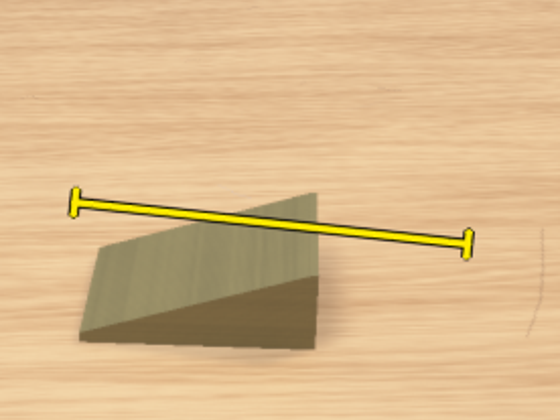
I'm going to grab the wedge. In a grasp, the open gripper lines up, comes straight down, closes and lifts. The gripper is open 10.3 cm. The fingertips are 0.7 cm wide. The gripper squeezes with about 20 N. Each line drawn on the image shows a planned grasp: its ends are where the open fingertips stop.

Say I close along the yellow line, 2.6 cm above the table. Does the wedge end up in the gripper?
No
